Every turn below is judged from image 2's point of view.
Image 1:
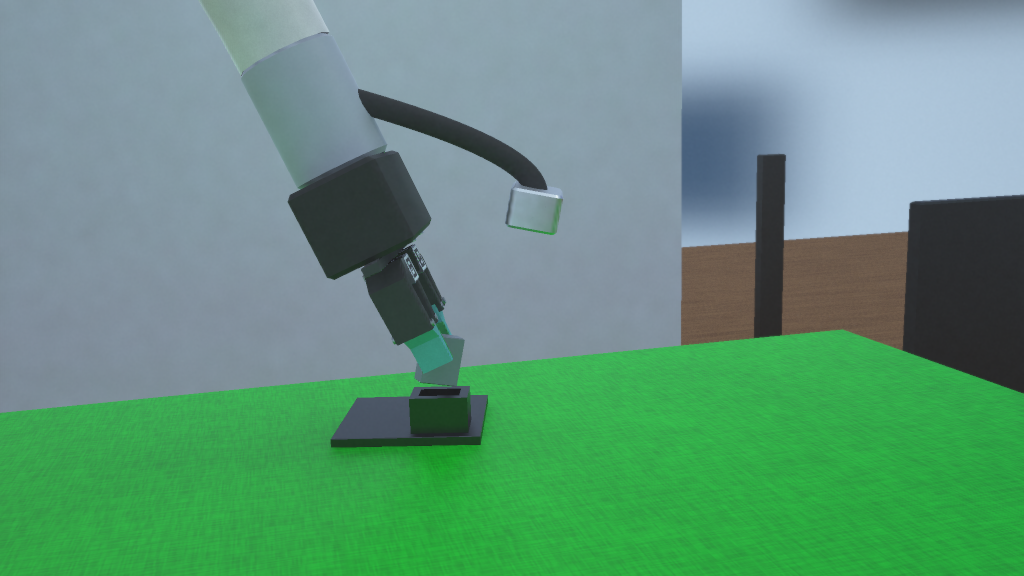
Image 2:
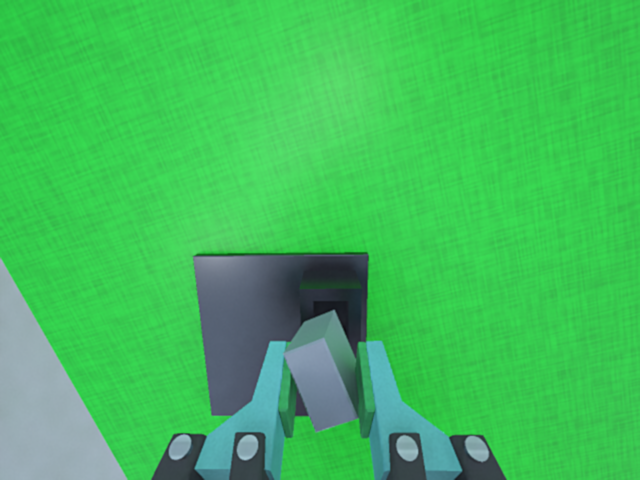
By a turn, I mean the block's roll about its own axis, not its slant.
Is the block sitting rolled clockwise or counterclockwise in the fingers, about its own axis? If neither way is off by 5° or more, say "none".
counterclockwise
